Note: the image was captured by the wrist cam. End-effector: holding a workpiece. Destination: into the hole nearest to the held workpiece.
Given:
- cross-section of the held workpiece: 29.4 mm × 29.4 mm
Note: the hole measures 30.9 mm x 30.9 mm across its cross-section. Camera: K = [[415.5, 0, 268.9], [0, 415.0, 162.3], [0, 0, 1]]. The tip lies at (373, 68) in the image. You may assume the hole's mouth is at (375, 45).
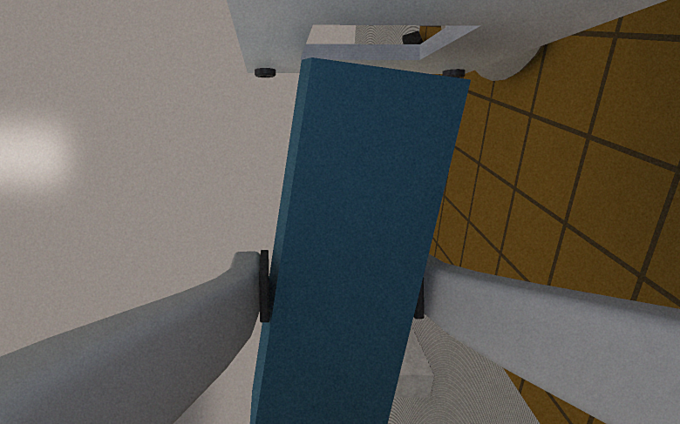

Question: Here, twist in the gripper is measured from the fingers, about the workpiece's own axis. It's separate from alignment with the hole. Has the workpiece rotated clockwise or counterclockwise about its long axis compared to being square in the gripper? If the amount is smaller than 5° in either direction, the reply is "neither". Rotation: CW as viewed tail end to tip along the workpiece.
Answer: neither

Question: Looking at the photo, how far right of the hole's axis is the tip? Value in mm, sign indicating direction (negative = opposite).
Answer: -0.4

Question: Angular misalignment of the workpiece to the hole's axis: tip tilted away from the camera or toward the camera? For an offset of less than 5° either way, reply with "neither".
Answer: toward

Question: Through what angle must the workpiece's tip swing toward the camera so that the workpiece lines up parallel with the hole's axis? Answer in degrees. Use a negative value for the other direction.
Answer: -9

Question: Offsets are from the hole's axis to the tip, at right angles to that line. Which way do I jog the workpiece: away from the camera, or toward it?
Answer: away

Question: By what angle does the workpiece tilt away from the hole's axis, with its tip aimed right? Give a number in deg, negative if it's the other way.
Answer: 10

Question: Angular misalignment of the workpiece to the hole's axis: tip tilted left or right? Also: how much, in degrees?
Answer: right, 10°

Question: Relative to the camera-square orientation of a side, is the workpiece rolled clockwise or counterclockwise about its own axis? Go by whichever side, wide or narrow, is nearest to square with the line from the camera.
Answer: clockwise
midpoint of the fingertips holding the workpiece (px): (327, 268)
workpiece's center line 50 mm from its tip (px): (333, 276)
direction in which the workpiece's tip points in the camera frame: [0.13, -0.96, -0.22]
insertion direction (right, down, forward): [0.00, -1.00, -0.04]
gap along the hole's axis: 5.4 mm
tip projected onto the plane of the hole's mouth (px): (373, 42)
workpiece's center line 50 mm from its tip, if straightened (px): (369, 295)
